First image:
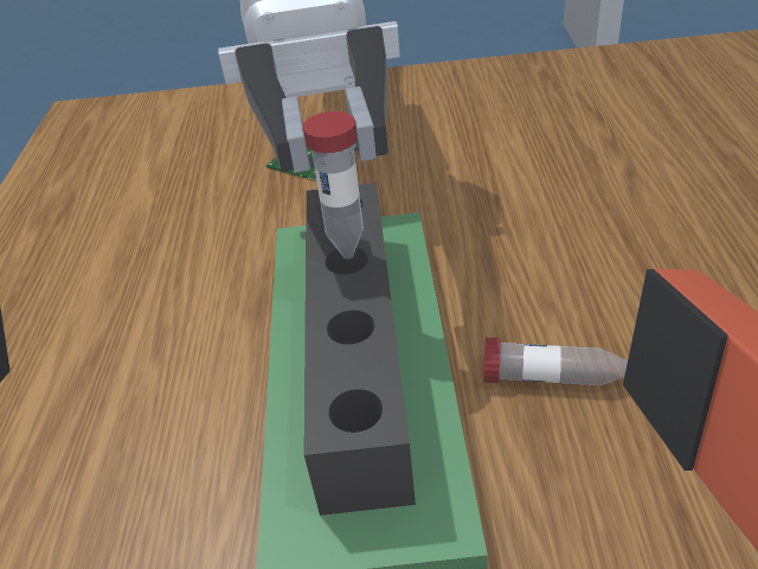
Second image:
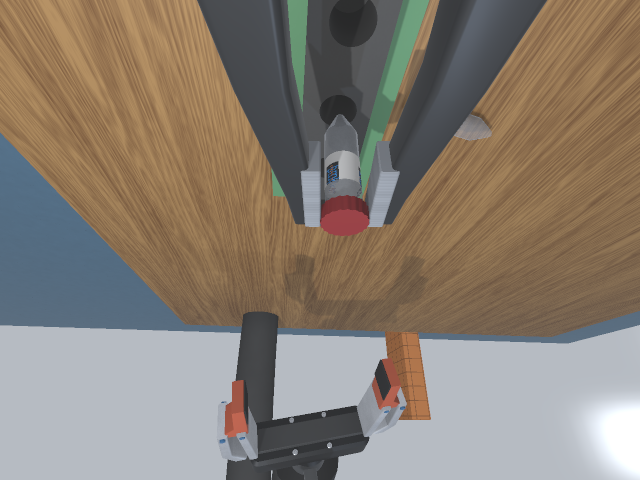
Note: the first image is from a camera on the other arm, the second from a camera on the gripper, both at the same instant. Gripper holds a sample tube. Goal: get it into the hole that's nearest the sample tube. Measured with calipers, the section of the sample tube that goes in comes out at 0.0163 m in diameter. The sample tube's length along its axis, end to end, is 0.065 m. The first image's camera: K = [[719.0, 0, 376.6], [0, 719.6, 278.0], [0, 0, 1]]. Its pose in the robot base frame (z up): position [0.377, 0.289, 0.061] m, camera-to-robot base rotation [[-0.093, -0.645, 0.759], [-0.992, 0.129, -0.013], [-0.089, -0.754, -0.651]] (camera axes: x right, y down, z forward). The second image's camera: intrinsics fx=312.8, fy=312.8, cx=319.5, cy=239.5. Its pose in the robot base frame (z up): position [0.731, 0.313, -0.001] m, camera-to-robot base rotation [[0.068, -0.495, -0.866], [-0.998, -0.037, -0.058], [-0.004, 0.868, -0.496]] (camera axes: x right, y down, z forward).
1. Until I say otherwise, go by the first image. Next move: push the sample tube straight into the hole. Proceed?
Not yet. Shift the sample tube 1 mm away from the camera. Then guide it straight in.
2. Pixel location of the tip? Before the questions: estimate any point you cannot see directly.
[348, 256]
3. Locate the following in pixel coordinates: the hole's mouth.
[346, 260]
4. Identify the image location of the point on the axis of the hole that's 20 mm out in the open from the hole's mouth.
[341, 223]
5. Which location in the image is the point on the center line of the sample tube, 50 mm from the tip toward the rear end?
[333, 157]
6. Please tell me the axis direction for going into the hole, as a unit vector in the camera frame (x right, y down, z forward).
[0.09, 0.75, 0.65]
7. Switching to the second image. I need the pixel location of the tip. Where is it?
[339, 117]
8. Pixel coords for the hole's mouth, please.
[338, 111]
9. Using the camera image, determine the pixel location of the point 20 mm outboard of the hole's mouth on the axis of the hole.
[339, 139]
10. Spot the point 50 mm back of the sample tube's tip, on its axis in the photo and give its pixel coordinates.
[343, 195]
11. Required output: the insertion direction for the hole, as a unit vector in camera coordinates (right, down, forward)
[0.00, -0.87, 0.50]
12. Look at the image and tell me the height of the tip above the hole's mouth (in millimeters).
3 mm
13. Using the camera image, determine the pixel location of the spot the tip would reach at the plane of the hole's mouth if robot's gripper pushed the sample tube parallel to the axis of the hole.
[339, 113]
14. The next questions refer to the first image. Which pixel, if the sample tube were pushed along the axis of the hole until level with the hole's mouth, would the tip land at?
[349, 261]
